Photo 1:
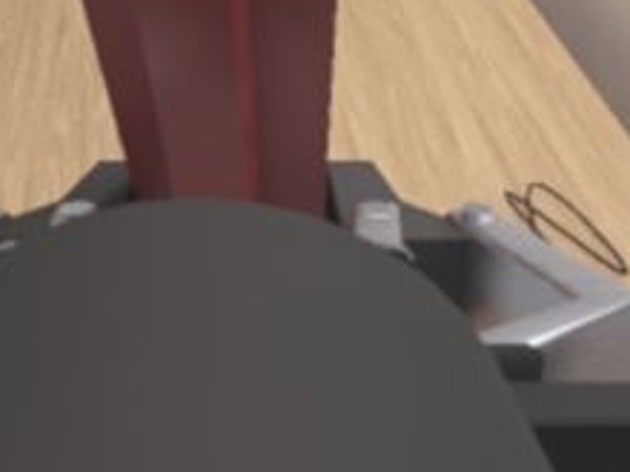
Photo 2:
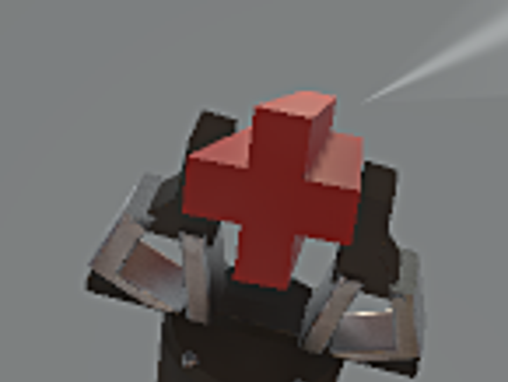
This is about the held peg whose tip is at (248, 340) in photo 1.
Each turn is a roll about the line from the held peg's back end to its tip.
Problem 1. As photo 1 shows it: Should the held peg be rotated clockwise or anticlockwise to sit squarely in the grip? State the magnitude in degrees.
6 deg anticlockwise
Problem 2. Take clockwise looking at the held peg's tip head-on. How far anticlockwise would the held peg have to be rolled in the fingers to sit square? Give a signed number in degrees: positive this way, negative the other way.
-6
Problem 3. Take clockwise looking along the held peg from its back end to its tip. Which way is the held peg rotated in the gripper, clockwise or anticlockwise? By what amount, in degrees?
6 deg clockwise
